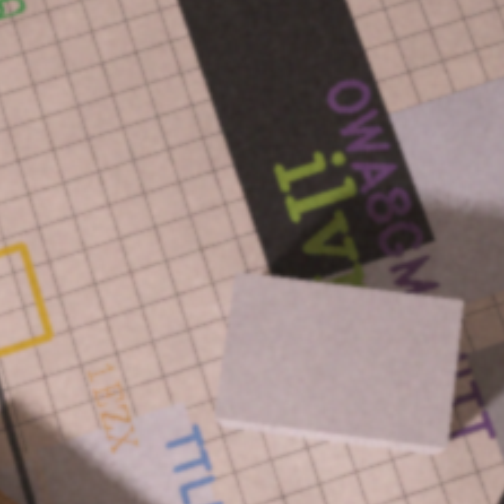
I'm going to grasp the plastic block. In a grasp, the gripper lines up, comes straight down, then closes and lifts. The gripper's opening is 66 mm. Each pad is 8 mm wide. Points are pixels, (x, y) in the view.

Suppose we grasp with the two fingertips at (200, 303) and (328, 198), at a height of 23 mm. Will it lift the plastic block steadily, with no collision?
No
